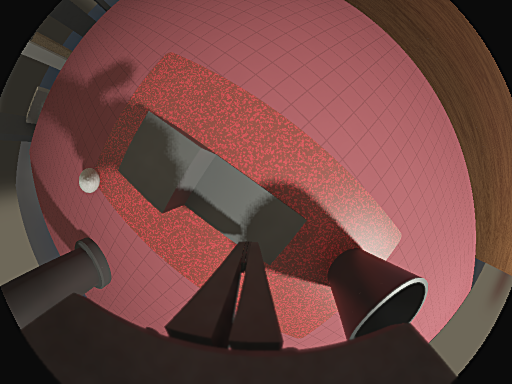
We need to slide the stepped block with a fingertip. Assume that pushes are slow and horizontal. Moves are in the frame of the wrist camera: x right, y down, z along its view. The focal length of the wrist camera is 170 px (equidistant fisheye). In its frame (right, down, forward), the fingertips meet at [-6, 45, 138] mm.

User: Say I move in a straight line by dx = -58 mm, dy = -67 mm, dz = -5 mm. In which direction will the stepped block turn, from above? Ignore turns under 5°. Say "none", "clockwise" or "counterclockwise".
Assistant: none
